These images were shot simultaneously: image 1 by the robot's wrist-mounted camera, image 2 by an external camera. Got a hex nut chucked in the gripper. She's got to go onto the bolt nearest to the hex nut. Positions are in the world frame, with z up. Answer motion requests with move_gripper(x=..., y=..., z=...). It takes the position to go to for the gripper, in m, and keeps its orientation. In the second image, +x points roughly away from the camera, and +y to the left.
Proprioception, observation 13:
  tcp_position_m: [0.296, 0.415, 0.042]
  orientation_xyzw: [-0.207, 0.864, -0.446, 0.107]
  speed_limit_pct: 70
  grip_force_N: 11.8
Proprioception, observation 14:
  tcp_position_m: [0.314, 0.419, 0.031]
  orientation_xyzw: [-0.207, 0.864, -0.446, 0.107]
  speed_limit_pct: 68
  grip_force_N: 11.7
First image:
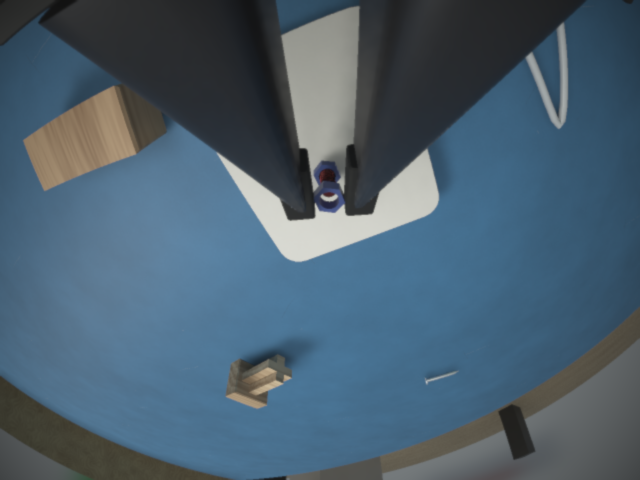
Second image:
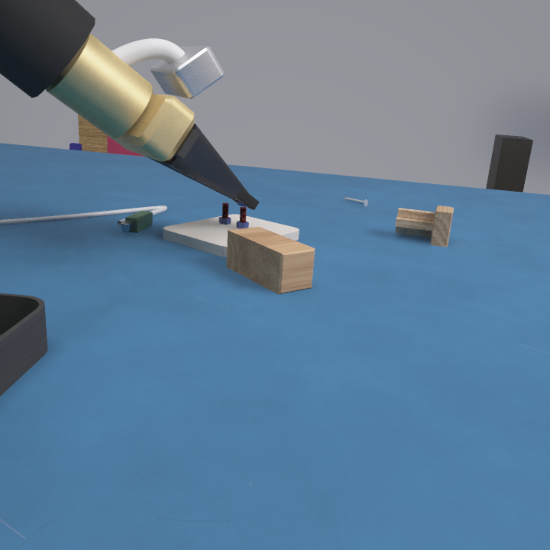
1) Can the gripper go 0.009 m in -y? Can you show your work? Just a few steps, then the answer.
Now at [0.314, 0.419, 0.031]
Move by [0.000, -0.009, 0.000]
x: 0.314 + 0.000 = 0.314
y: 0.419 - 0.009 = 0.410
z: 0.031 + 0.000 = 0.031
=> move_gripper(x=0.314, y=0.410, z=0.031)
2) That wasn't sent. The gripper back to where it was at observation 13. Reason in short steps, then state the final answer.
Now at [0.314, 0.419, 0.031]
Move by [-0.018, -0.004, 0.011]
x: 0.314 - 0.018 = 0.296
y: 0.419 - 0.004 = 0.415
z: 0.031 + 0.011 = 0.042
=> move_gripper(x=0.296, y=0.415, z=0.042)
